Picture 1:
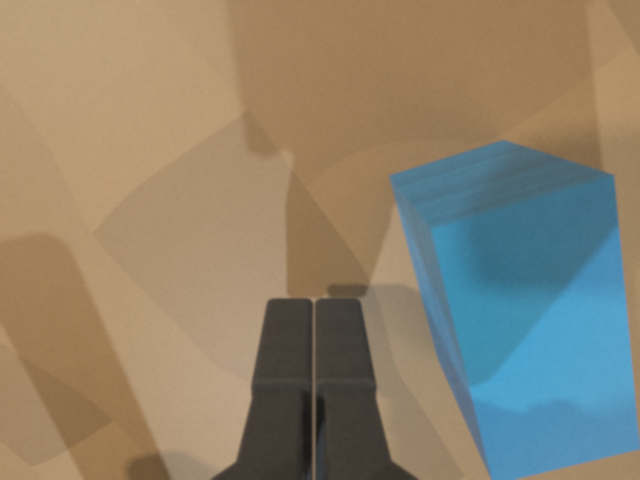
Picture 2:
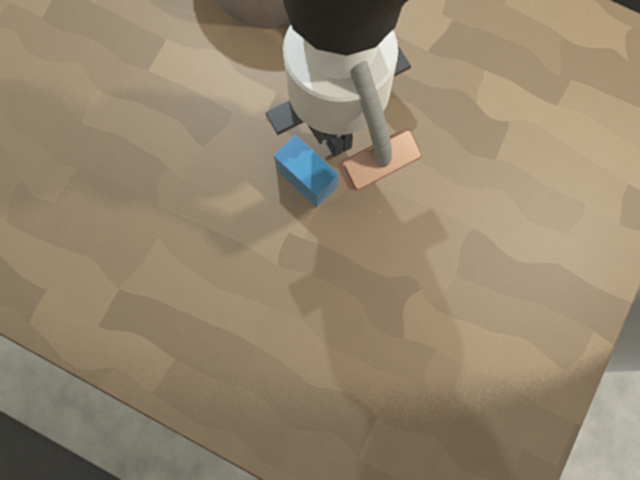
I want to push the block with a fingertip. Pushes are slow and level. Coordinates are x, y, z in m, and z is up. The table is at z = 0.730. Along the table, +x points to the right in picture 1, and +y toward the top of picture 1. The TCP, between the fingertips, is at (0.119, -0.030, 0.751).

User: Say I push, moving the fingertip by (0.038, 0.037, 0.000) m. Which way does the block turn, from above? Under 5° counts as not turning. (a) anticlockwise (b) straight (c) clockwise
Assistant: c

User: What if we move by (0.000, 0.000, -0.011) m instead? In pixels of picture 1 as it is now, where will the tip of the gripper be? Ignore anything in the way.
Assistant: (313, 323)

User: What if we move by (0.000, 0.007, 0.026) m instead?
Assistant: (313, 399)
